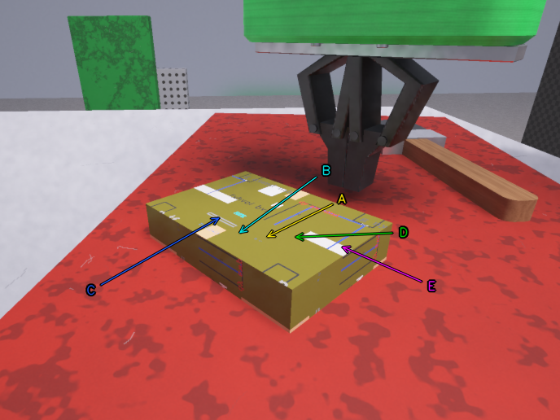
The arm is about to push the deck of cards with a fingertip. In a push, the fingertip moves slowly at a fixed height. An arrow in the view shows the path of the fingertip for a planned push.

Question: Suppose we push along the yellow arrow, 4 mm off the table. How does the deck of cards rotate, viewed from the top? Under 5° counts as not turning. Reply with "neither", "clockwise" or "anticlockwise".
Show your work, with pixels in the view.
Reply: The push goes from (332, 204) to (267, 236).
In the view, it goes mostly left.
The center of mass is at (261, 230). Projected to the push's height, it's at (261, 239).
The push's line passes through the center of mass.
Pushing left, through the center of mass, slides it with almost no turn.
Answer: neither
